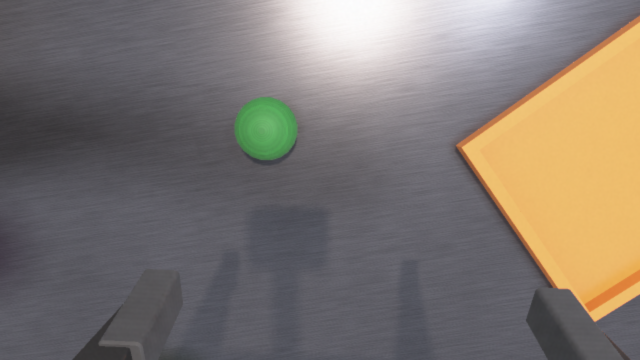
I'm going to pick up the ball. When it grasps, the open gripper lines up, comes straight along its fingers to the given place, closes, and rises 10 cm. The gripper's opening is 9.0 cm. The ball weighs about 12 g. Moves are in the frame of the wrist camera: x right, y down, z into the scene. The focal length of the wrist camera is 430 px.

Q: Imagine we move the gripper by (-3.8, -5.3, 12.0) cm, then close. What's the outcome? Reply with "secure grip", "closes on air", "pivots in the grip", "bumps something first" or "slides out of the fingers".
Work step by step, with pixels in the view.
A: Open fingertips: (182, 133) and (349, 140)
Their height above the table: 1.9 cm
Way in: clear.
The fingers overlap it by 1.4 cm from their tips.
Width at the pads: 3.2 cm
Once gripped, the pads press on it about 10° from head-on.
Weight: about 12 g
Center of mass: (266, 128)
The pads can hold that.
Answer: secure grip

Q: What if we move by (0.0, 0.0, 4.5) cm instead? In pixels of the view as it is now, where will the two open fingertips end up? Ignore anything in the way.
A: (221, 257) and (469, 268)
